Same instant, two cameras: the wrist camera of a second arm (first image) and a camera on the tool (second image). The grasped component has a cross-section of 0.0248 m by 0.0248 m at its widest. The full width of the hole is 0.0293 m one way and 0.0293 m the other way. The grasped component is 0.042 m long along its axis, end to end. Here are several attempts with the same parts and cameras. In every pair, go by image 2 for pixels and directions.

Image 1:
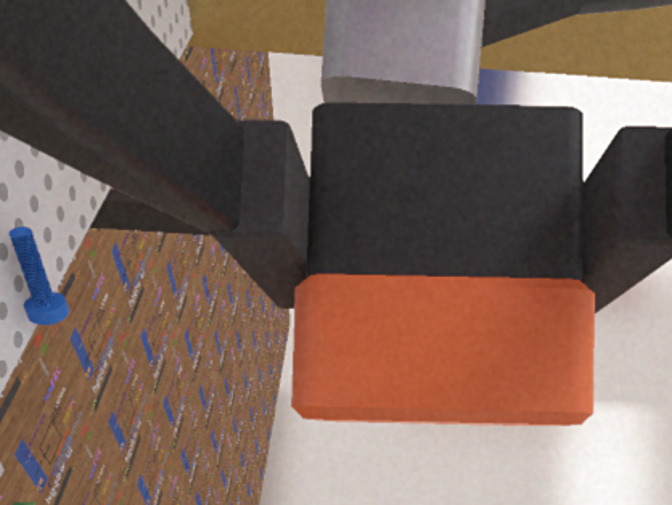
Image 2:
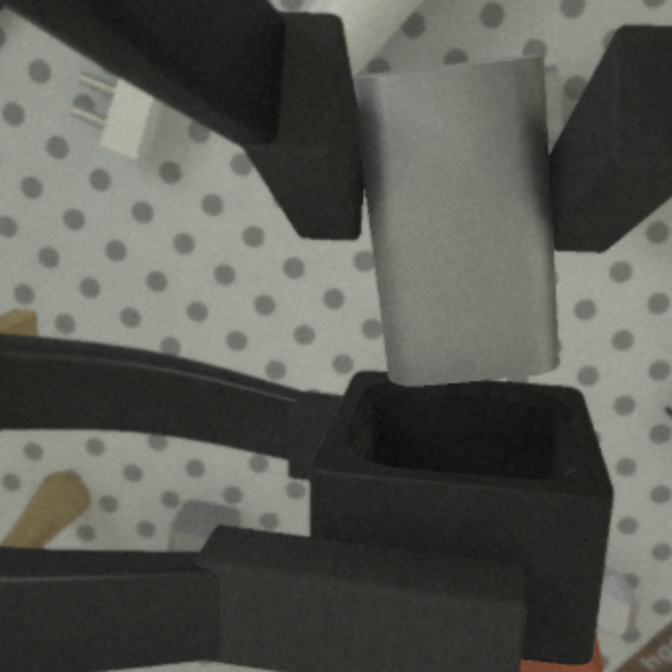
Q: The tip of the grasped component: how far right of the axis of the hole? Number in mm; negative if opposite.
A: 0.3
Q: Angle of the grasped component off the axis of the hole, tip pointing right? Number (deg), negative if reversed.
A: 8.6
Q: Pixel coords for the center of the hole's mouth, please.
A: (463, 422)
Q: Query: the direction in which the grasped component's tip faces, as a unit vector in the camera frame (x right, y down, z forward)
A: [0.12, 0.94, 0.31]

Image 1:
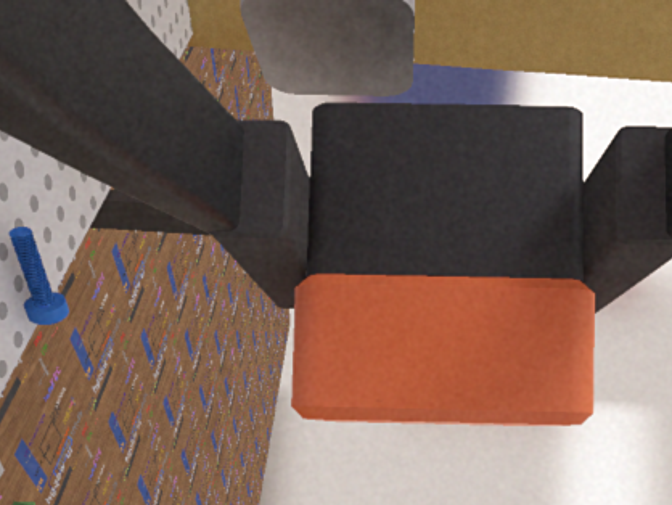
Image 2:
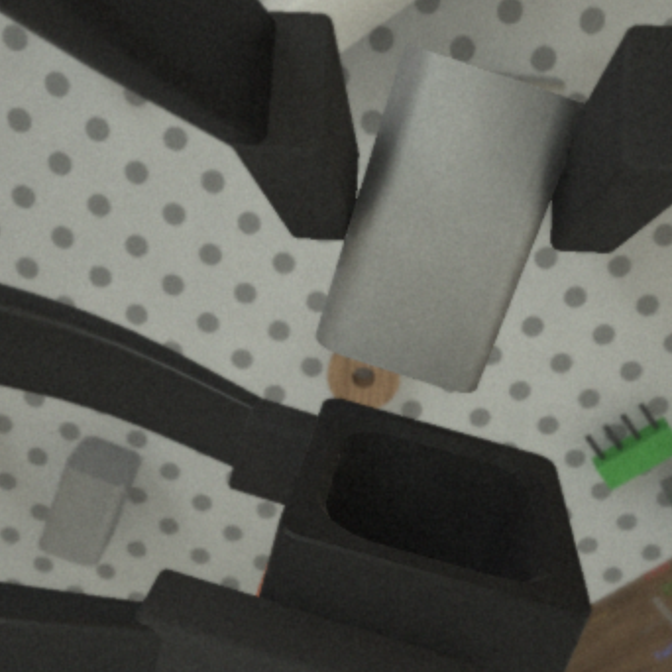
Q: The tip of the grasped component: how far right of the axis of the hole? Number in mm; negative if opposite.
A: -11.9
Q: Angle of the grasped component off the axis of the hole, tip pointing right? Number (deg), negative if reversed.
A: -2.4
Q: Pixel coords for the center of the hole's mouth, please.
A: (439, 487)
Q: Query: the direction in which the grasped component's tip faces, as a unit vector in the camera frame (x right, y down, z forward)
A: [-0.30, 0.90, 0.32]
